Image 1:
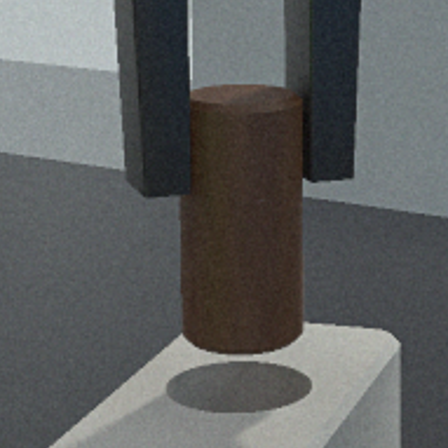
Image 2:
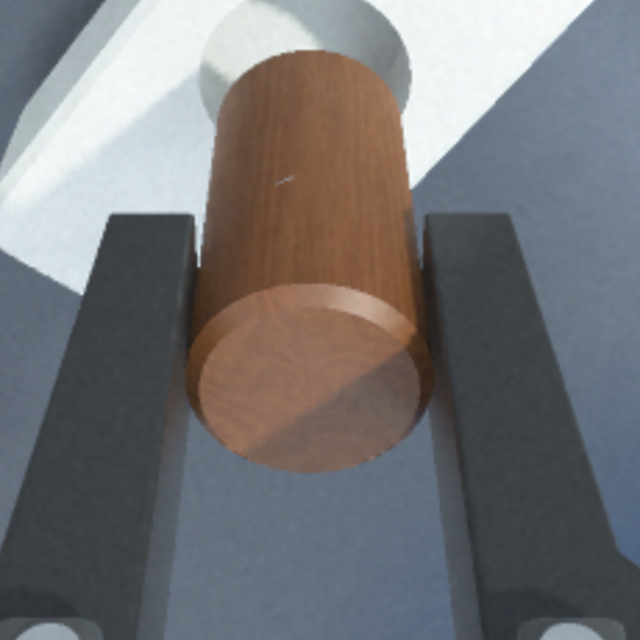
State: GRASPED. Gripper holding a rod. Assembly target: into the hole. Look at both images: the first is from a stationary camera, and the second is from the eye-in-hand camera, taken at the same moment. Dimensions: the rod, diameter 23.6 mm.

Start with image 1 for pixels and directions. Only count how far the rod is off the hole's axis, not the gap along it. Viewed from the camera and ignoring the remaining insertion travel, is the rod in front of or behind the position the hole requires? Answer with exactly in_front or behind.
in_front
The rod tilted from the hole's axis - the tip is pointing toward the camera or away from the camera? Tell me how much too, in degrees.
0°
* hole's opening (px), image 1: (239, 386)
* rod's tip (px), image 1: (242, 337)
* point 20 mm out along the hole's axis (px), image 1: (237, 286)
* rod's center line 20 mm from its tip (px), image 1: (241, 237)
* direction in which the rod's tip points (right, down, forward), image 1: [0.00, 0.99, 0.13]
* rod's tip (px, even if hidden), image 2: (309, 125)
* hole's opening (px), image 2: (305, 80)
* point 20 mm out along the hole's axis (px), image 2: (304, 161)
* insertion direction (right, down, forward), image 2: [0.00, -0.48, 0.88]
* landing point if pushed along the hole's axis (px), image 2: (309, 86)
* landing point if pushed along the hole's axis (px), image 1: (243, 387)
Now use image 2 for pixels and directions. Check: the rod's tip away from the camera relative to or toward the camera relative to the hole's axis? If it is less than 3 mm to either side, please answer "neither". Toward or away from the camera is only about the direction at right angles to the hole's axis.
neither
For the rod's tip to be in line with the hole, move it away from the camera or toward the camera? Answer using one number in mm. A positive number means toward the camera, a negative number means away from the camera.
1.0
